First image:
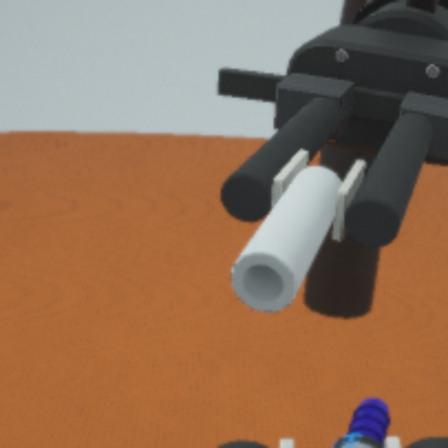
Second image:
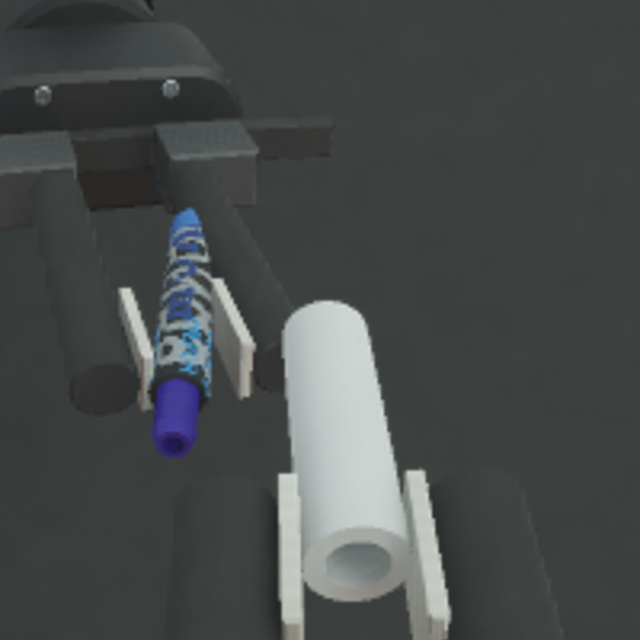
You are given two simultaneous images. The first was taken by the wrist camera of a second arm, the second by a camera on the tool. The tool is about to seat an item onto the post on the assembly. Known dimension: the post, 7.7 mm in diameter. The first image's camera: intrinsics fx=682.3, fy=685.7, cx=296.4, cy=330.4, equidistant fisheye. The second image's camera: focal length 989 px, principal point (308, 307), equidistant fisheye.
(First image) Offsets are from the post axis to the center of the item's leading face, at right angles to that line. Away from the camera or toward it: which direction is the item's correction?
Away from the camera.

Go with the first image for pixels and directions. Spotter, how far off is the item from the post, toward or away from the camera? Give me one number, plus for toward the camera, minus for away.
+16.2 mm
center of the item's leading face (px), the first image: (262, 283)
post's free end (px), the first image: (374, 409)
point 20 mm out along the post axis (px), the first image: (390, 353)
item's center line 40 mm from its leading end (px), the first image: (311, 202)
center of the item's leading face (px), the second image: (324, 336)
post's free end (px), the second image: (173, 445)
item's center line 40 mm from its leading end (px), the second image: (351, 521)
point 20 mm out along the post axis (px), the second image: (164, 530)
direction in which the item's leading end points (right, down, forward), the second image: [-0.07, -0.54, 0.84]
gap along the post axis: 1.1 mm
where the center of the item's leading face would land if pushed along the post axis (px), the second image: (324, 331)
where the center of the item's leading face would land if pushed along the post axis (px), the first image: (261, 286)
